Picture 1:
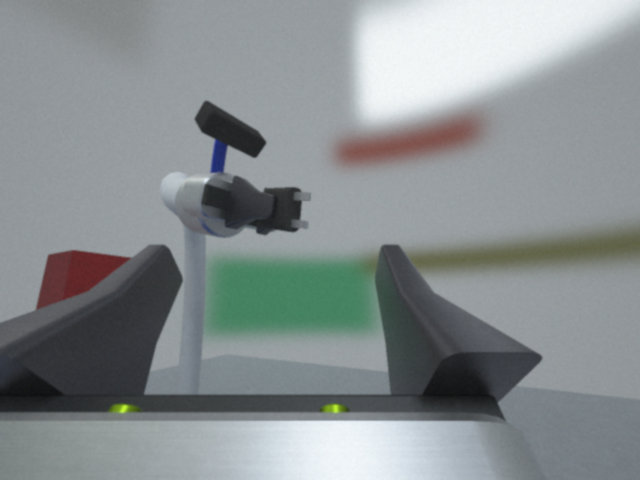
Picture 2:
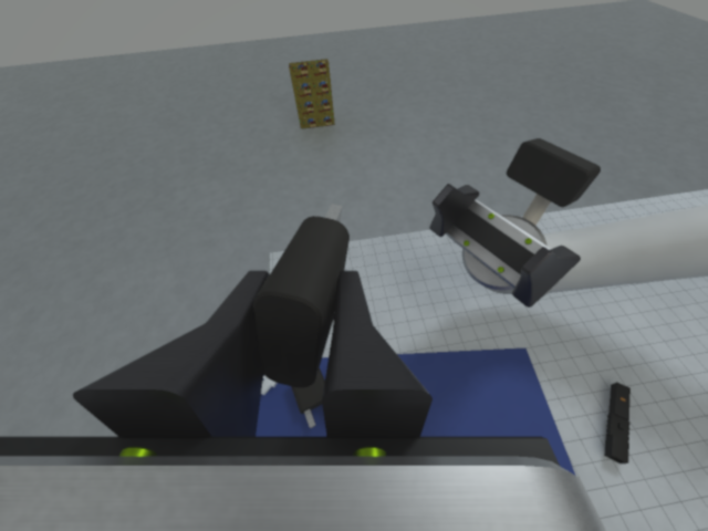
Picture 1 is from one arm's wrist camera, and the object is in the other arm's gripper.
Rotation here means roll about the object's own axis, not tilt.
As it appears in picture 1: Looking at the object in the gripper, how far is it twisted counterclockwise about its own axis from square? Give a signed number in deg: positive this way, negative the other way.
8

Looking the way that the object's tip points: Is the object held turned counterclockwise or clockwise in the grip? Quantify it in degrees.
8 degrees clockwise

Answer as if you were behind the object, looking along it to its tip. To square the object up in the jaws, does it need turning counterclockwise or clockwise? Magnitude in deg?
8 degrees counterclockwise

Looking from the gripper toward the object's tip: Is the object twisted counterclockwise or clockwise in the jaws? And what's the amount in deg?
8 degrees clockwise
